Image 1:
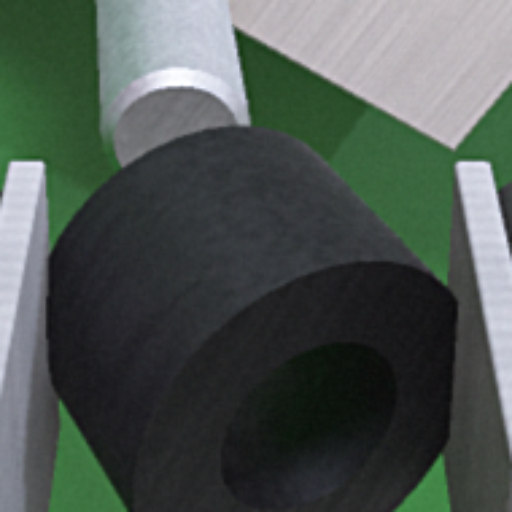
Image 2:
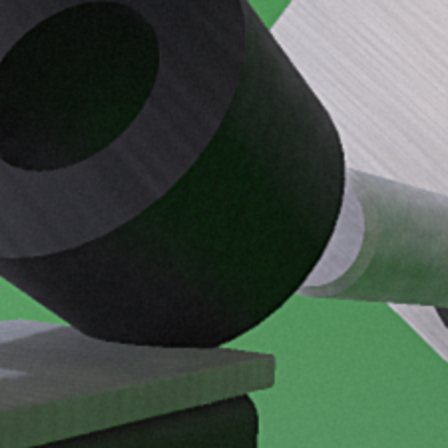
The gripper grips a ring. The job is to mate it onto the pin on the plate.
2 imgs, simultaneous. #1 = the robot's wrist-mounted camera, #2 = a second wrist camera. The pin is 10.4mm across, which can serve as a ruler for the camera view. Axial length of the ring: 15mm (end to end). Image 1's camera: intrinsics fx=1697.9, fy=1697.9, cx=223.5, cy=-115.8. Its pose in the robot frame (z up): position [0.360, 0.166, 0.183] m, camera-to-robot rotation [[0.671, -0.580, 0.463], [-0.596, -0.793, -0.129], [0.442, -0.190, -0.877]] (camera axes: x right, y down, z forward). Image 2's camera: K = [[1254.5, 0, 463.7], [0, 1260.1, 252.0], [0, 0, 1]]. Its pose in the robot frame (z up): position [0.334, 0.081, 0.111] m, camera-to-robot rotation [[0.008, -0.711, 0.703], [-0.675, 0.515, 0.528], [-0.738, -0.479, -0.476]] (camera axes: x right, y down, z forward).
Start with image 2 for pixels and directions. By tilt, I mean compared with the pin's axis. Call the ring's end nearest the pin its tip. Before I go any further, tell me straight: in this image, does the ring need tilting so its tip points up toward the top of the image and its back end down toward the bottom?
Yes
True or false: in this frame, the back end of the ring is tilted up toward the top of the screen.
True
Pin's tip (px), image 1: (176, 139)
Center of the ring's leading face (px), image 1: (192, 274)
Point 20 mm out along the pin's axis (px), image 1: (198, 329)
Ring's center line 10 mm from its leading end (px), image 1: (270, 375)
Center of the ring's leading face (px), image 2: (195, 207)
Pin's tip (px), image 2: (312, 228)
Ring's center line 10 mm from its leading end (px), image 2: (113, 126)
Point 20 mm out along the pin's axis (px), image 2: (154, 200)
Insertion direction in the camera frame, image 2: [0.37, 0.07, 0.92]
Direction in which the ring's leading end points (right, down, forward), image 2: [0.29, 0.44, 0.85]
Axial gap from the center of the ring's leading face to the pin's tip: 15 mm
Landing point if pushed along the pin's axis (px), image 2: (309, 228)
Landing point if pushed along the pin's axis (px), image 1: (177, 136)
